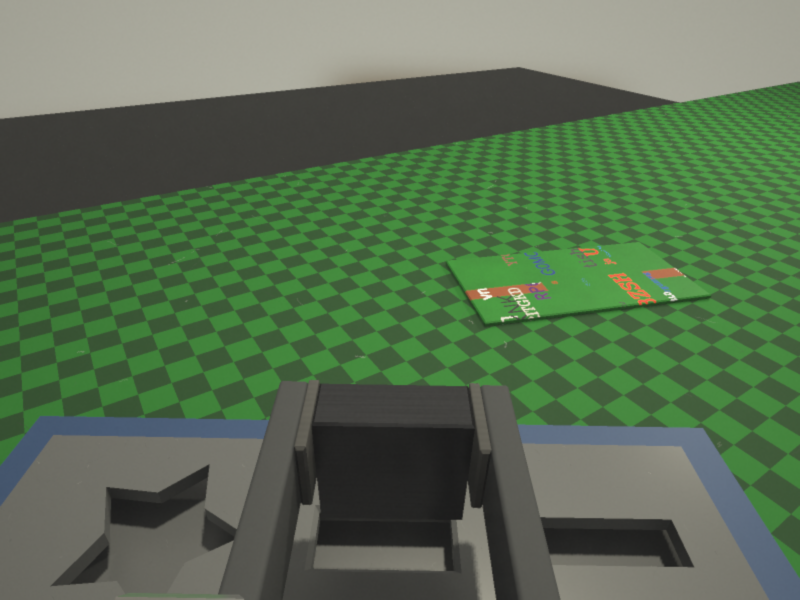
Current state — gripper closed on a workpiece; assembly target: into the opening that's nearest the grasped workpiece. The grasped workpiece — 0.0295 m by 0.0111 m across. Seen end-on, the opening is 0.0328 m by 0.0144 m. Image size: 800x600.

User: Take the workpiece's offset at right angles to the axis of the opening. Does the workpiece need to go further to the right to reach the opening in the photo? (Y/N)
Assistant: N
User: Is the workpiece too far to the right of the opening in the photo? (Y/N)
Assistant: Y
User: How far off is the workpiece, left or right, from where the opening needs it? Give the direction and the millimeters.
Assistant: 1.7 mm right
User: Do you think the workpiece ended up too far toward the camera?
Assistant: Yes
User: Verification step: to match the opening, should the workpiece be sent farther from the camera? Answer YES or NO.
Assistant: YES
